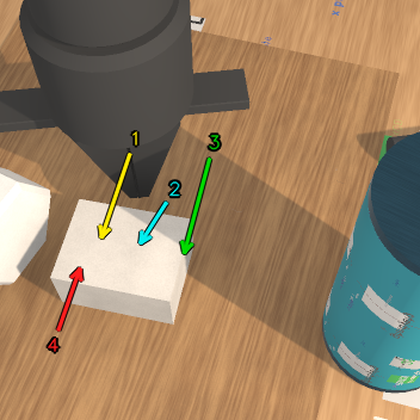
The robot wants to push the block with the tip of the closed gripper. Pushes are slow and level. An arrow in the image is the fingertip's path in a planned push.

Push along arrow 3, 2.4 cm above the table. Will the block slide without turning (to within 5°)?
No.
